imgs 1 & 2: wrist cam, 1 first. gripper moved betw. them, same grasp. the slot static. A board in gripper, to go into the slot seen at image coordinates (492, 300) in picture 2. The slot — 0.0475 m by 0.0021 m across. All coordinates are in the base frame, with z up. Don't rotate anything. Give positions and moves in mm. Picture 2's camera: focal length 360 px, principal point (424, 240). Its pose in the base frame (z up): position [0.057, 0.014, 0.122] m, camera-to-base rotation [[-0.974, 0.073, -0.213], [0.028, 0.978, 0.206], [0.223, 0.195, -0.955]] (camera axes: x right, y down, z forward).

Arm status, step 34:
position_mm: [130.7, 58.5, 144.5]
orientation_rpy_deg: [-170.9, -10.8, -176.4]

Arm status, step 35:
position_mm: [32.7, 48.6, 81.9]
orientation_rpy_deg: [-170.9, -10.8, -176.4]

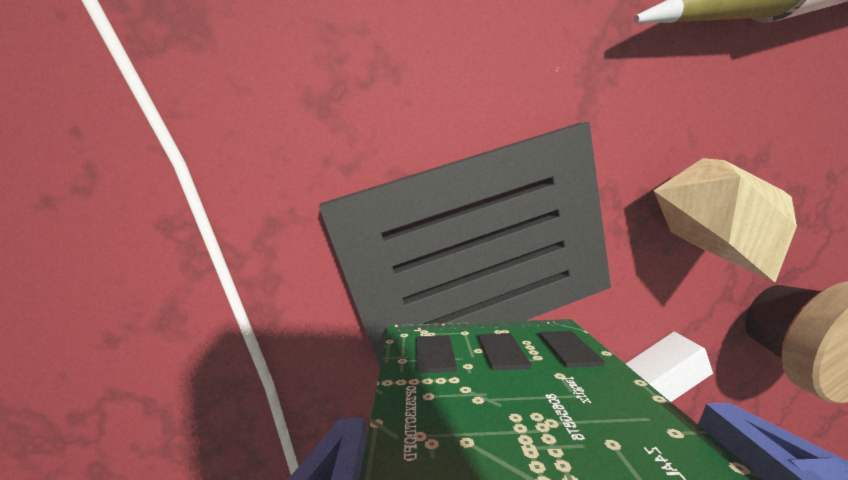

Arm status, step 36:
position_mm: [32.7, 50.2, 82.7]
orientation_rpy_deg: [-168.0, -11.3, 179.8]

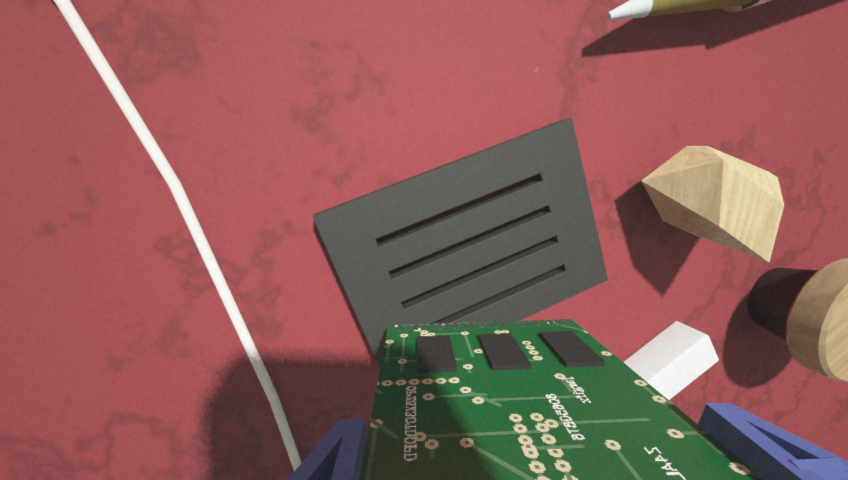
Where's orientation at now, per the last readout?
[-168.0, -11.3, 179.8]
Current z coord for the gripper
82.7 mm
